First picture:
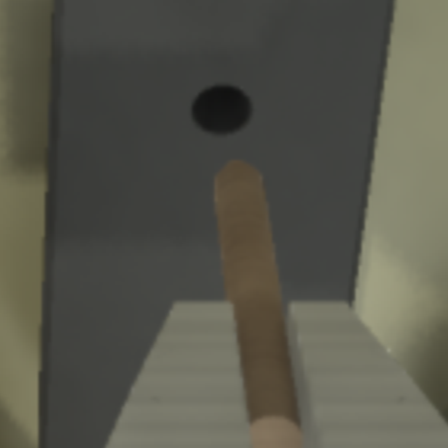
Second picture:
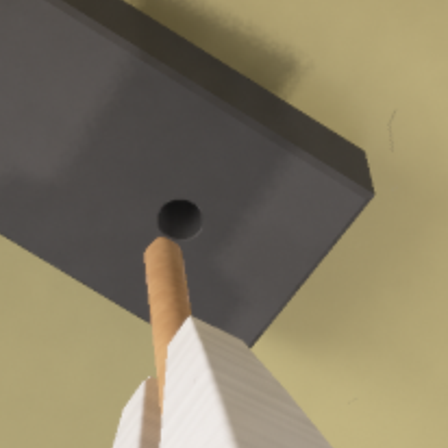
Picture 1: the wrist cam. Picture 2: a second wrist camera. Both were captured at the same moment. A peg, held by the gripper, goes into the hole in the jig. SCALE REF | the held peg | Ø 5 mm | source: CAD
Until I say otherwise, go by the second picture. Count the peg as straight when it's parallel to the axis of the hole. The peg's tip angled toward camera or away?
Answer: toward
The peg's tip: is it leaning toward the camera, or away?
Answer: toward
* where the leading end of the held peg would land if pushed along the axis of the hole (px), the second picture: [163, 218]
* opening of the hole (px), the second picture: [180, 220]
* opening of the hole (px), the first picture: [221, 110]
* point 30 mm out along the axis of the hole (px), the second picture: [174, 337]
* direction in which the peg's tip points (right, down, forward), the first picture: [0.00, -0.38, 0.92]
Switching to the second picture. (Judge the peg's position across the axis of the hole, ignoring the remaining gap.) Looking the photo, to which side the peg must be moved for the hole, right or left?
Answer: Right
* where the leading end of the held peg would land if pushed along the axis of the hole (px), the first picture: [231, 126]
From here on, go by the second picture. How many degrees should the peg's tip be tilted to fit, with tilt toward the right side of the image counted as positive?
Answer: 6°
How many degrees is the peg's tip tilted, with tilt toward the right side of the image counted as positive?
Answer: -6°
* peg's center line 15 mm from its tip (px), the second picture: [170, 307]
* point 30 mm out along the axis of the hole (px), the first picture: [245, 305]
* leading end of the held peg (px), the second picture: [161, 244]
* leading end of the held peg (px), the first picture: [236, 169]
